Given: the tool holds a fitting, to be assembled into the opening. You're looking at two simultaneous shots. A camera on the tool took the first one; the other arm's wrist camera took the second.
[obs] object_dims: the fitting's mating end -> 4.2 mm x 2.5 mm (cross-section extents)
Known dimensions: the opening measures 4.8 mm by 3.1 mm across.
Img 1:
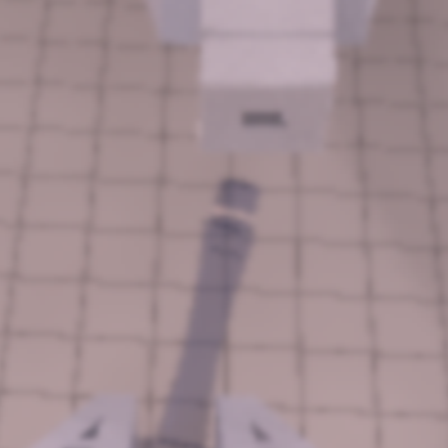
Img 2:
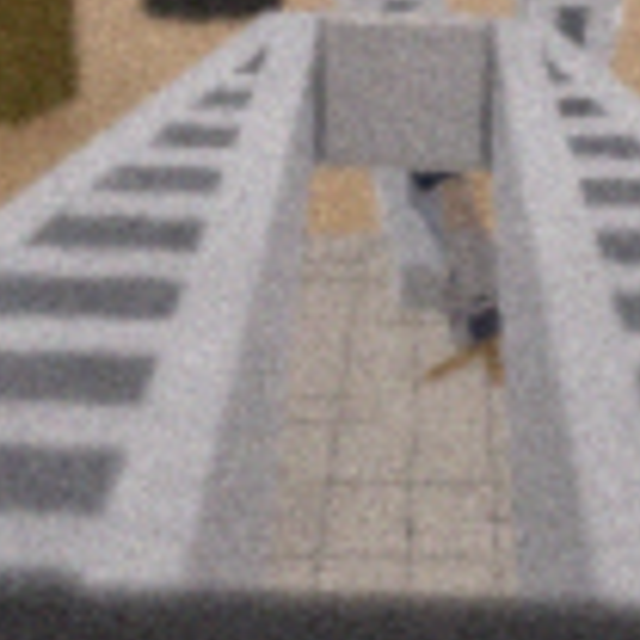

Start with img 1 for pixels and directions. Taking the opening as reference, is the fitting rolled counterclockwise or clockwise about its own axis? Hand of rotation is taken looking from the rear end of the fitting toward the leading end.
Clockwise
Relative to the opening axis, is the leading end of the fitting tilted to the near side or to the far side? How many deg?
Near side, 27°
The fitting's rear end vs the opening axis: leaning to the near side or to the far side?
Far side
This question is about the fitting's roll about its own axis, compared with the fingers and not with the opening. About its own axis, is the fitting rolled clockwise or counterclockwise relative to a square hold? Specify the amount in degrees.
Can't tell exactly from this view: somewhere between 35° clockwise and 3° clockwise. I'd look again from closer, or from another side.
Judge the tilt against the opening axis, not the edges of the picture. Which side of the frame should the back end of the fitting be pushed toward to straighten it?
Right
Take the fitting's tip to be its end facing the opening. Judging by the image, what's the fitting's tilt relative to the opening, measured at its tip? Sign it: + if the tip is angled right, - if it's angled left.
13°
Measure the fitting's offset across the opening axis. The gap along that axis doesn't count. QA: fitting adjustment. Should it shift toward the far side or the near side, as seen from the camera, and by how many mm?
Near side, 6.8 mm
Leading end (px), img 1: [240, 182]
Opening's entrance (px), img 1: [264, 120]
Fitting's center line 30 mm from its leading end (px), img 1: [182, 433]
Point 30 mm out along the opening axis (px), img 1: [266, 358]
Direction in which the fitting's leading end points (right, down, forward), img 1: [0.22, -0.97, -0.08]
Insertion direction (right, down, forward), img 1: [0.03, -0.92, 0.40]
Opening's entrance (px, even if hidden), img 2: [404, 86]
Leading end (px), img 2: [426, 159]
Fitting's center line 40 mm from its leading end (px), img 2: [491, 305]
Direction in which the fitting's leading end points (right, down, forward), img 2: [-0.20, -0.45, -0.87]
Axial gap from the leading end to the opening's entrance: 3.6 mm
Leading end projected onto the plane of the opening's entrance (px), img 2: [426, 161]
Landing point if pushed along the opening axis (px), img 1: [240, 156]
